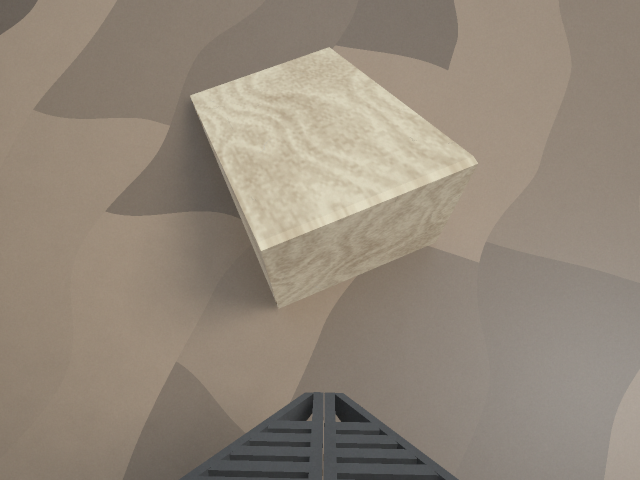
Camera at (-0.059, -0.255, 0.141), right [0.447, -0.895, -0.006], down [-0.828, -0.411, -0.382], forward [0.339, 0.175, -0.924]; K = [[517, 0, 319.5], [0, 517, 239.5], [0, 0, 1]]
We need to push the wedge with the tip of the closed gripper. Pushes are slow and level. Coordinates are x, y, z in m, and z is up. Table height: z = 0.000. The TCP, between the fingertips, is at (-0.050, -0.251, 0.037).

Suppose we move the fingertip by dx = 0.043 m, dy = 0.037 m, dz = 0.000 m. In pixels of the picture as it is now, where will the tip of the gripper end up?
(265, 157)

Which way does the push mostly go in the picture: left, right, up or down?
up

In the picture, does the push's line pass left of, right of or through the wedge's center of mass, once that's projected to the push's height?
Left of it

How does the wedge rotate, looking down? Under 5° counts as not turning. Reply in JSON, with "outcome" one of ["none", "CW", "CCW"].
{"outcome": "CW"}

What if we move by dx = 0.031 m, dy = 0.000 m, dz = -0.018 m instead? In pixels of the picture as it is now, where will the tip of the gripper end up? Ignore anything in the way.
(379, 291)
